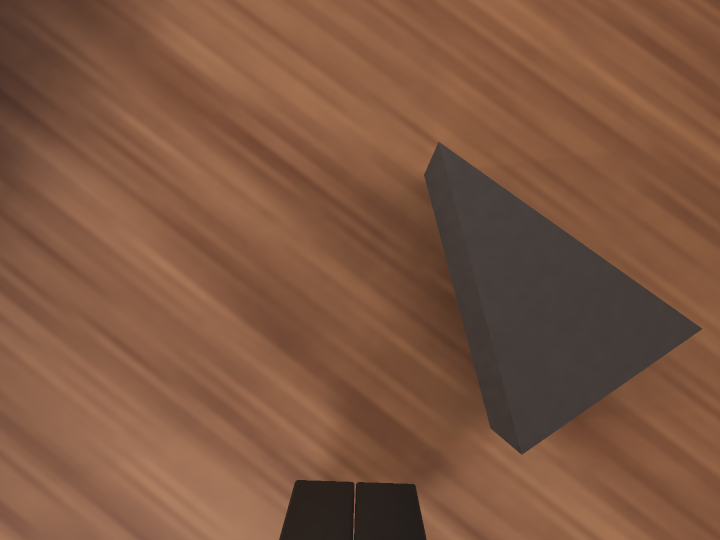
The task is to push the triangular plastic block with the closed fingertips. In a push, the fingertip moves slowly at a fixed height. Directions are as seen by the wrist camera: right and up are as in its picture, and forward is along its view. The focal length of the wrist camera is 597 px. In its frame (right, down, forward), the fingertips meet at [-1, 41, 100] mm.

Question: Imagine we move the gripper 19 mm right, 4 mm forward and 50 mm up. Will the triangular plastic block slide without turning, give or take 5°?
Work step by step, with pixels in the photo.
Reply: The push goes from [354, 514] to [460, 221].
In the photo, it goes mostly up.
The center of mass is at [533, 307].
The push's line passes left of the center of mass.
Pushing up, left of the center of mass, turns it clockwise.
Answer: No.

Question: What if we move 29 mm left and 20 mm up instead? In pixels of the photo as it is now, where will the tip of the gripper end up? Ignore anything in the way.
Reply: [181, 397]
